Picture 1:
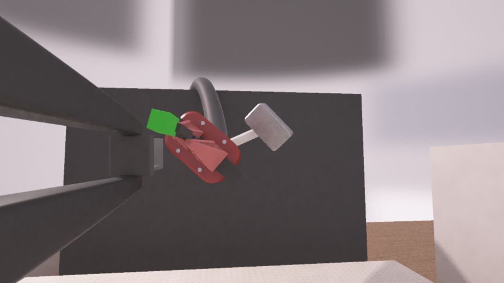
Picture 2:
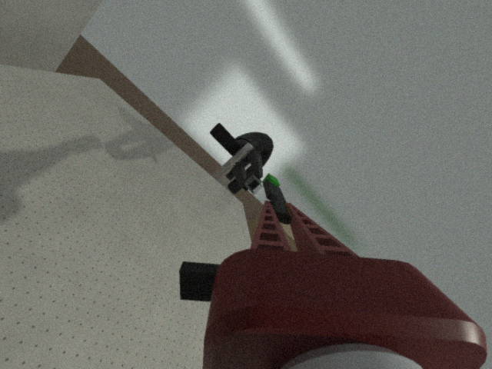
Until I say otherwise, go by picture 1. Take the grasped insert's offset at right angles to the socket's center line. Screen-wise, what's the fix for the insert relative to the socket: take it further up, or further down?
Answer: Take it further down on the screen.
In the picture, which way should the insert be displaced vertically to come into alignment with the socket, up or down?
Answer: Down
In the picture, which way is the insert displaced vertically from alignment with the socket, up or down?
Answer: Up
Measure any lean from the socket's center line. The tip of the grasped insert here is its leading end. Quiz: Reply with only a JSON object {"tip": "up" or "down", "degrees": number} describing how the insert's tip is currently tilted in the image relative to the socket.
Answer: {"tip": "up", "degrees": 7}
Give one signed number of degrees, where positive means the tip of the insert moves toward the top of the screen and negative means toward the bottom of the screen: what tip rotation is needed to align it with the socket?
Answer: -7
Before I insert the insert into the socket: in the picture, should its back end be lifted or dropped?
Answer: Lifted
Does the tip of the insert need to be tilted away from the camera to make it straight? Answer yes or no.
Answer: no
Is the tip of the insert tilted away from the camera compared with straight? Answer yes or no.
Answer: yes
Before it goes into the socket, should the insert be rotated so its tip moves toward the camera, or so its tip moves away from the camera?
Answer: It should be rotated so its tip moves toward the camera.
